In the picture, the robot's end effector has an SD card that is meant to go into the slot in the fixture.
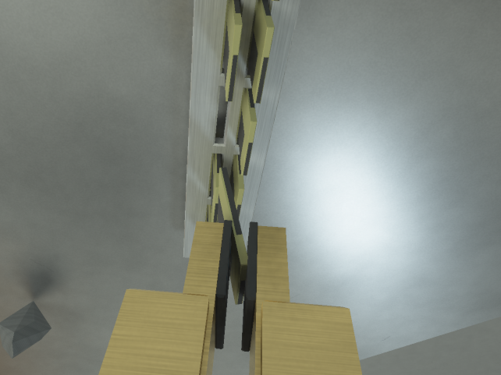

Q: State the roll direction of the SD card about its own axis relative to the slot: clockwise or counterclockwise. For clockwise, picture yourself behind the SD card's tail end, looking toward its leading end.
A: Counterclockwise
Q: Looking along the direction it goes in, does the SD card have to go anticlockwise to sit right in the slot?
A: No
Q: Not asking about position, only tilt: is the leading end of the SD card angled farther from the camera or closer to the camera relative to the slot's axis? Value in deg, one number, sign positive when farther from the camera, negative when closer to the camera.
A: -8
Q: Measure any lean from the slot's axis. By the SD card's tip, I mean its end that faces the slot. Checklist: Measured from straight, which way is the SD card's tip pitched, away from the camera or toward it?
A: The tip is pitched 8° toward the camera.
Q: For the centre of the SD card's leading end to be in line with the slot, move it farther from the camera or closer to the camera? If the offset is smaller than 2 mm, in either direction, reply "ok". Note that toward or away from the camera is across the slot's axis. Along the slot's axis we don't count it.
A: ok
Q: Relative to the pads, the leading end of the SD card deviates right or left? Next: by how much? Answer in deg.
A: 15° left
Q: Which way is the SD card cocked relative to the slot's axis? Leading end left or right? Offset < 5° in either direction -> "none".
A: Left
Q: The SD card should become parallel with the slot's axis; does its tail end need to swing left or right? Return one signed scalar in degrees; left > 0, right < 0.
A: 8
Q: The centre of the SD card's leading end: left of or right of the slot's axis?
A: Left
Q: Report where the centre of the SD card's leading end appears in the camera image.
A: x=221, y=192
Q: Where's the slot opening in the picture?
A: x=222, y=118
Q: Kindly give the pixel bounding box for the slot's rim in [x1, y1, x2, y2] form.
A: [214, 87, 230, 145]
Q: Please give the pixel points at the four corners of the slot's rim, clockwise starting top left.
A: x=220, y=87, x=230, y=88, x=223, y=145, x=214, y=144
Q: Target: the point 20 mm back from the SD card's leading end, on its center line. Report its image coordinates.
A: x=233, y=247
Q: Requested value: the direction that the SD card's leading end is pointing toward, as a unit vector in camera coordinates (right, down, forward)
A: [-0.15, -0.78, 0.60]
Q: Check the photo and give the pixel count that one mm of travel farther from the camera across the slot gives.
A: 2.2
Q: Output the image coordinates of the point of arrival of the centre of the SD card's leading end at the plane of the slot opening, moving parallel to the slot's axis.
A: x=219, y=119
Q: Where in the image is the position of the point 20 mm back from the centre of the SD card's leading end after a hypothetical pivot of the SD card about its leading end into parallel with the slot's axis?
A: x=223, y=243
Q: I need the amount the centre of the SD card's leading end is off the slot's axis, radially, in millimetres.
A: 1
